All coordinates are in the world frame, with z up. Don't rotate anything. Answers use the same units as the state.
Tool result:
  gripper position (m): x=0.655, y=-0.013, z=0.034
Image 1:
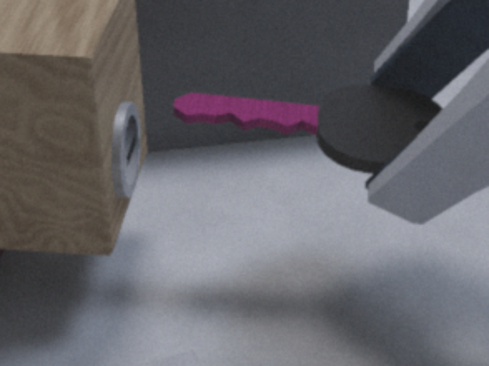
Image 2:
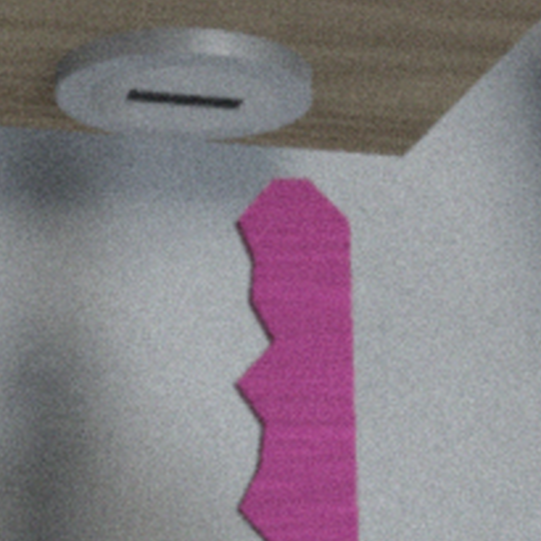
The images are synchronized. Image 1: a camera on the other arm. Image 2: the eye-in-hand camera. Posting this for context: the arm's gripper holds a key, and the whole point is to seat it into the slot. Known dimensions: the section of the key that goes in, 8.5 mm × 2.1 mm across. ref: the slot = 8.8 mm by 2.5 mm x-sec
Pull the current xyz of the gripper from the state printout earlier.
x=0.655, y=-0.013, z=0.034
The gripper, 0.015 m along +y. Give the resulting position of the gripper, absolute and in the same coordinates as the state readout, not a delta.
x=0.655, y=0.002, z=0.034
